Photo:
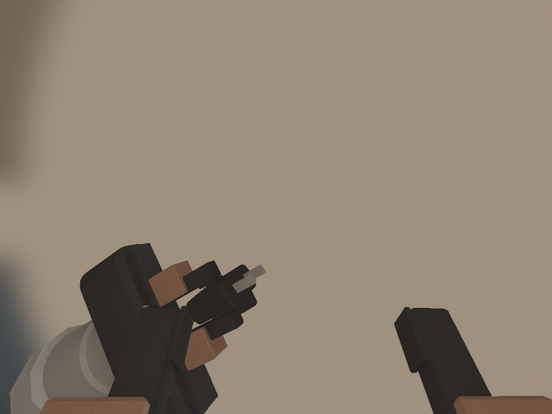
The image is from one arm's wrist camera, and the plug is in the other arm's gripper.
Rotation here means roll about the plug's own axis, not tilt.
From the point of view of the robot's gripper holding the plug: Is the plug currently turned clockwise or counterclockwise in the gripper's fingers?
clockwise
